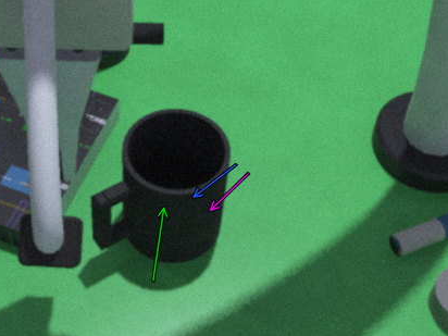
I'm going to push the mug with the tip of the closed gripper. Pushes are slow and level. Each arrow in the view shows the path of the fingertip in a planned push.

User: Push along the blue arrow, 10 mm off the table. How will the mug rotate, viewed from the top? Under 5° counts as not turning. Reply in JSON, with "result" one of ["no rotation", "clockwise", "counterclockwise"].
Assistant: {"result": "no rotation"}
